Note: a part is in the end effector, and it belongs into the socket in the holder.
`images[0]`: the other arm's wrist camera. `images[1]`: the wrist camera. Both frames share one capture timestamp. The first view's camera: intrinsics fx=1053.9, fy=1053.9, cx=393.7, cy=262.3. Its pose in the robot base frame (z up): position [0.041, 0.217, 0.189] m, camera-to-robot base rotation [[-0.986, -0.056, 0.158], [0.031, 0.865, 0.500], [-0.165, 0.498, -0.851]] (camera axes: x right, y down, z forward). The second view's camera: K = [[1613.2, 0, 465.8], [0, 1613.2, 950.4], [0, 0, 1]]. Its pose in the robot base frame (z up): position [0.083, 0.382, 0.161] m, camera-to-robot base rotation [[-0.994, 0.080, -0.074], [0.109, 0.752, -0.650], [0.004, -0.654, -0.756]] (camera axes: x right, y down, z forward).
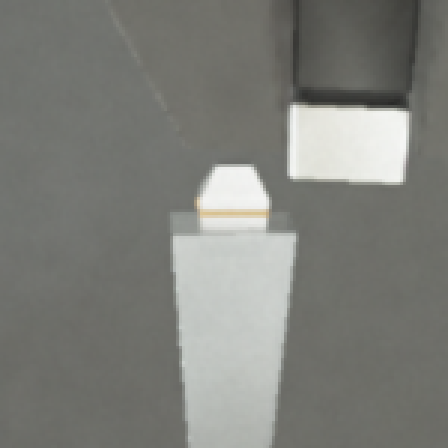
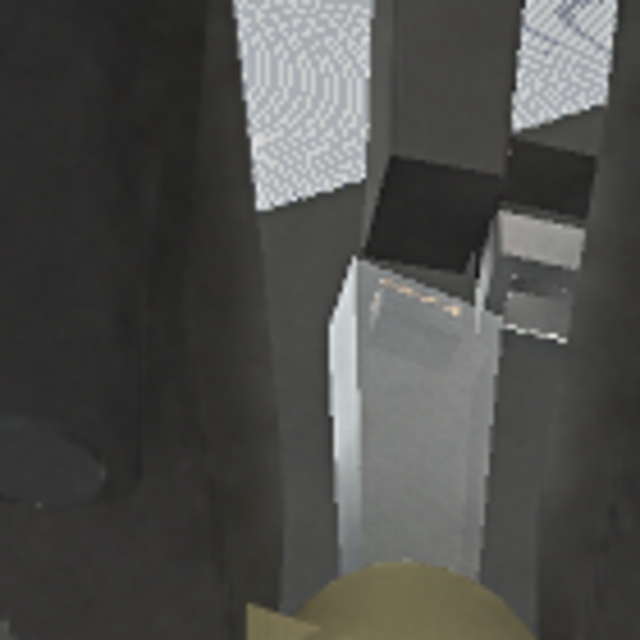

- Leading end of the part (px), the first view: [233, 164]
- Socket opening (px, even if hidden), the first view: [346, 162]
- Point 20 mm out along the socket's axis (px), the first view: [336, 330]
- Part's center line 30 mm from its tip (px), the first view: [229, 421]
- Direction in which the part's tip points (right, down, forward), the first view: [0.08, -0.90, -0.42]
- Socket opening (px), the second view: [551, 312]
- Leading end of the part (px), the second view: [415, 292]
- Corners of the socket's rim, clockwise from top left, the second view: [513, 278], [602, 298], [588, 344], [501, 325]
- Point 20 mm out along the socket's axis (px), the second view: [561, 448]
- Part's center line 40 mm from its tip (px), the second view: [410, 547]
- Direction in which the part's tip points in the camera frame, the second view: [-0.01, -0.68, 0.73]
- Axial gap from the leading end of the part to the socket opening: 0.10 cm
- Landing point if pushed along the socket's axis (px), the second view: [416, 286]
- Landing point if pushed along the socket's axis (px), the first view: [233, 155]
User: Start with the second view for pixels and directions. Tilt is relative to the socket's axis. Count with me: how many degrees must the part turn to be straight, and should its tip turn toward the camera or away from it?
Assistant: 6 degrees, toward the camera.
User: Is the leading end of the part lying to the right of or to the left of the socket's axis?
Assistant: Left
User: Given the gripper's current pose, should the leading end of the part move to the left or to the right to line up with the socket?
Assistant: Right
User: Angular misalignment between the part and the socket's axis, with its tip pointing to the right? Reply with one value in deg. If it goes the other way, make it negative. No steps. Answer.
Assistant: -1
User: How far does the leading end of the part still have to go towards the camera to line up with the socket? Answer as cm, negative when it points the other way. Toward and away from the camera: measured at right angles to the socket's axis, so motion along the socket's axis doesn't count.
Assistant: -0.24
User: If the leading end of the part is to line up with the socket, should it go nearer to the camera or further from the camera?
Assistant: Further
